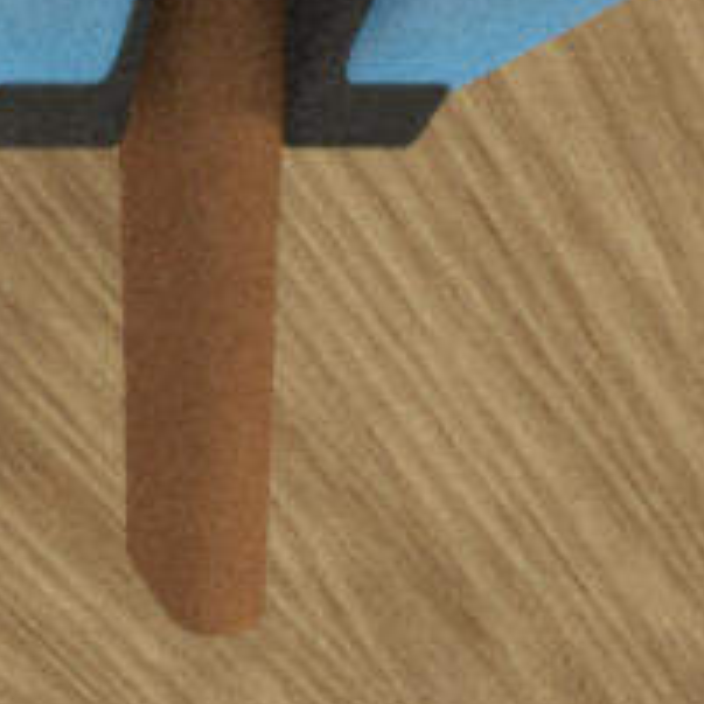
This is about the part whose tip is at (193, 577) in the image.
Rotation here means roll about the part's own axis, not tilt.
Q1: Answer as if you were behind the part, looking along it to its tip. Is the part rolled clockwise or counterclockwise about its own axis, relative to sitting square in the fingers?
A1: Counterclockwise
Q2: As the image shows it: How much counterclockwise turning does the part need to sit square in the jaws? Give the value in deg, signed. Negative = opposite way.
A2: -18
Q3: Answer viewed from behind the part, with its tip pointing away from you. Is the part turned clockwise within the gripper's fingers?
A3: No
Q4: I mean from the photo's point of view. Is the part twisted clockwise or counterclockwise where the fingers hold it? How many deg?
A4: Counterclockwise, 18°
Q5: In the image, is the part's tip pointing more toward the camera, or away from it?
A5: Away
